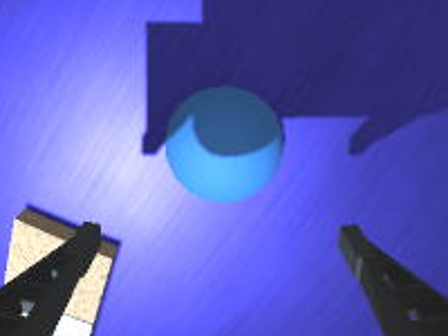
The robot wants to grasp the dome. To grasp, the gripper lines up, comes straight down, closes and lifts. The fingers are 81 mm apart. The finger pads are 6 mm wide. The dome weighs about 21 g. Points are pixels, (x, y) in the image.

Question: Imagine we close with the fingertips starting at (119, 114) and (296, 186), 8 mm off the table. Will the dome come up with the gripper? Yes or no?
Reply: Yes
